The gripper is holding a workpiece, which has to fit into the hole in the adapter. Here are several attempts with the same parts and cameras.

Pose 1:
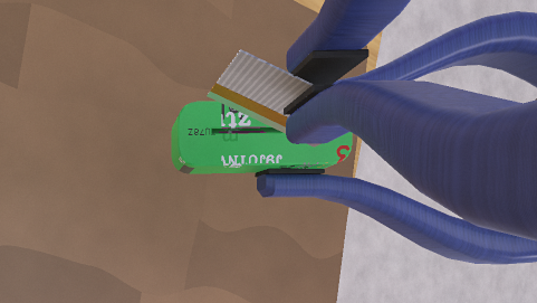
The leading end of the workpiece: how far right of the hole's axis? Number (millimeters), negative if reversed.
-5.6

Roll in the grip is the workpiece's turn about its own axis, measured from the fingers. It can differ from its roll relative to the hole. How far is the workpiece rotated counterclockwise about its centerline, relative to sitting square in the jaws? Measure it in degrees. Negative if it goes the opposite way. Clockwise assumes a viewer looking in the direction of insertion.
-25
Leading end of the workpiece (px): (261, 120)
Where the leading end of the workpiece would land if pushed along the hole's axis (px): (246, 133)

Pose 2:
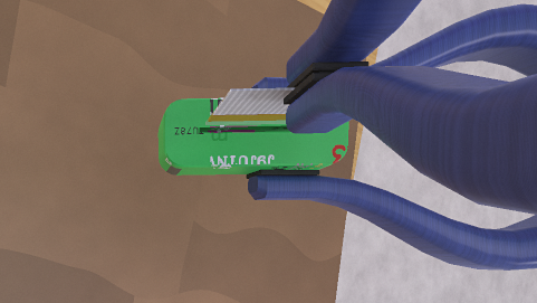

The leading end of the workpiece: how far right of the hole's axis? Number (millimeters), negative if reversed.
0.0

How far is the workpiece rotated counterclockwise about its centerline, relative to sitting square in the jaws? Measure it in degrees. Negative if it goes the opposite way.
0
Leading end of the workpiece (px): (265, 122)
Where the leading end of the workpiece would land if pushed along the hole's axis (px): (258, 128)

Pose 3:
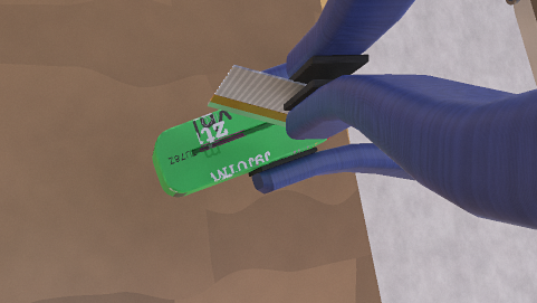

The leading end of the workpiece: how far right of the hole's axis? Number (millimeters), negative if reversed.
2.4

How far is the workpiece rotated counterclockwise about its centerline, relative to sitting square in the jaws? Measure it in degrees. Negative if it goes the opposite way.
-16
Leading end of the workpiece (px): (265, 120)
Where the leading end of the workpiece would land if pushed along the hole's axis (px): (255, 129)

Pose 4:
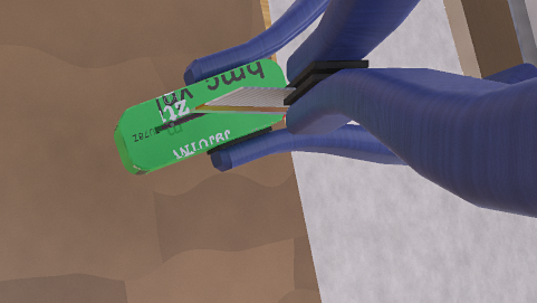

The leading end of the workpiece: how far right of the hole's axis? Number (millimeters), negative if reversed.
5.6

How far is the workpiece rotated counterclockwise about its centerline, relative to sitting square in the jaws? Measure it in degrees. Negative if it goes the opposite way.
1
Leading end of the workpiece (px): (247, 112)
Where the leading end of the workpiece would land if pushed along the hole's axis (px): (227, 125)

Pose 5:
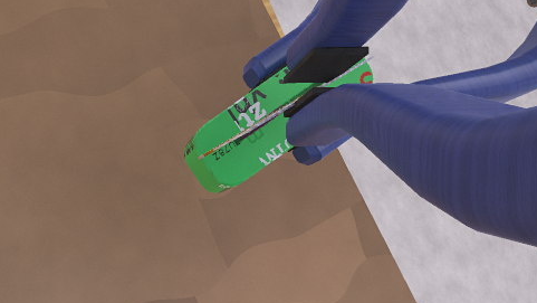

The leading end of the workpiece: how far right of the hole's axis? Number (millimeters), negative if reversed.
-9.9

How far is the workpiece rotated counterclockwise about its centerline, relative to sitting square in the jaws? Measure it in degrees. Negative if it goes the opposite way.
30
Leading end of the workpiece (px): (247, 129)
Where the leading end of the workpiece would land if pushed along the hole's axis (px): (244, 131)

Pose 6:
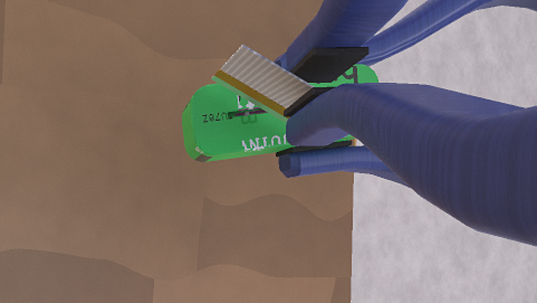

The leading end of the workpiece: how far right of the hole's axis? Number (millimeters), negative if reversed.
-7.0

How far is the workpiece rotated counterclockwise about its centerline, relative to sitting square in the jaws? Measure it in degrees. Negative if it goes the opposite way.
-29
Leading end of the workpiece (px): (263, 108)
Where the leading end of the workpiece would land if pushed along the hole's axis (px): (259, 111)

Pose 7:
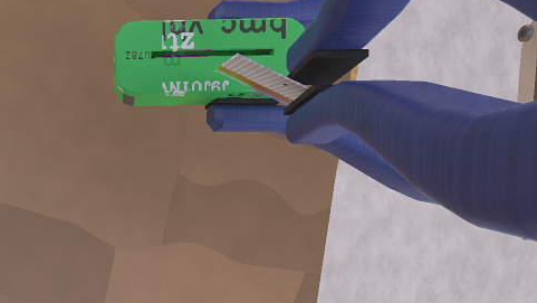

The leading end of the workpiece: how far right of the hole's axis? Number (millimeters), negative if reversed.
13.4

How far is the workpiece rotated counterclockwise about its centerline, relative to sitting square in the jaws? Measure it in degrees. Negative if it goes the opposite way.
-25
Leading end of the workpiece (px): (269, 95)
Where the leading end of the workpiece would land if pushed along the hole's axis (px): (266, 98)

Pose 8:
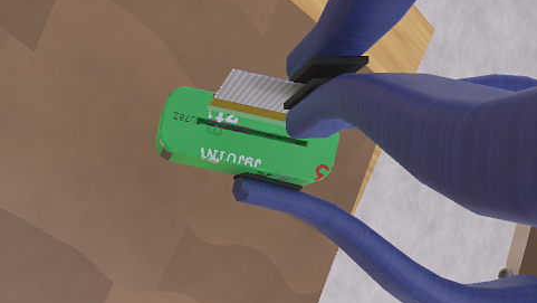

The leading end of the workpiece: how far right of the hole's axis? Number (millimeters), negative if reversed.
0.0

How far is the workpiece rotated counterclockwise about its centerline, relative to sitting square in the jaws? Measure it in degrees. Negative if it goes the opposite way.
-13
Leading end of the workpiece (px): (265, 120)
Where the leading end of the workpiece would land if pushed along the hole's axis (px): (252, 131)
